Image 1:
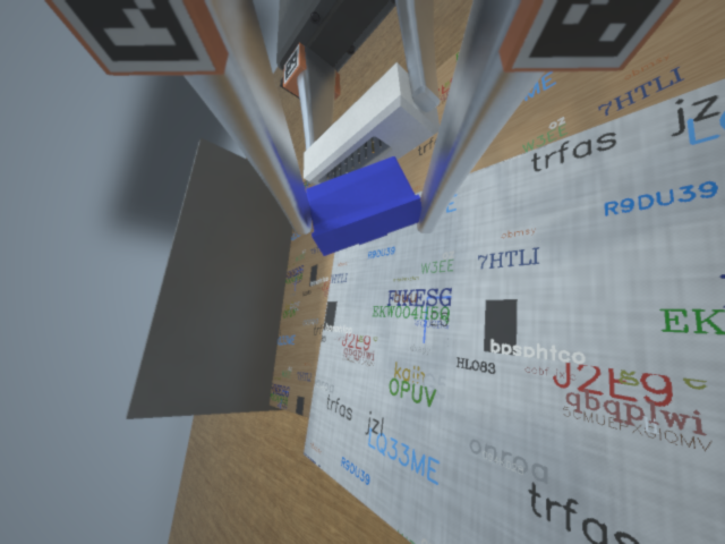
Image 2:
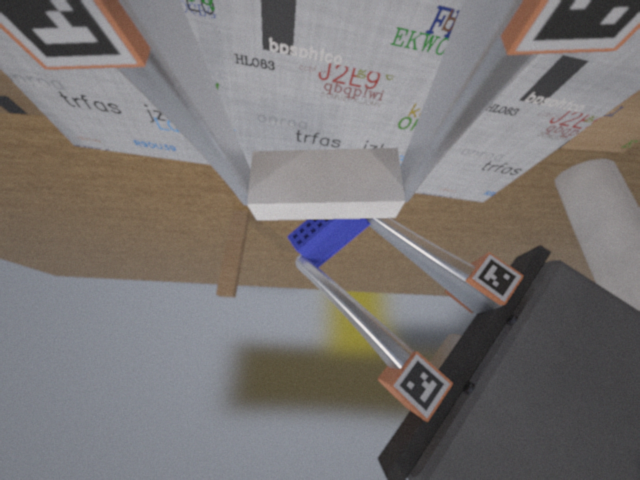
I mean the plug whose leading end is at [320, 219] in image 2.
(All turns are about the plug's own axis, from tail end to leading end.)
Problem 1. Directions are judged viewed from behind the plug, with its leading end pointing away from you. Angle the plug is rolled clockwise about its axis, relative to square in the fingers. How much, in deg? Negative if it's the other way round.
-14
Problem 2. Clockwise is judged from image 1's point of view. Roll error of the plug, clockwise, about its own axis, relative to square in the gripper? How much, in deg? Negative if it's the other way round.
-14
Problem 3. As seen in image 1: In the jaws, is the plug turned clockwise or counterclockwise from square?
counterclockwise
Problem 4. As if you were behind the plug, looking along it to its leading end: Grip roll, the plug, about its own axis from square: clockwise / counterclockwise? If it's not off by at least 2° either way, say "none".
counterclockwise
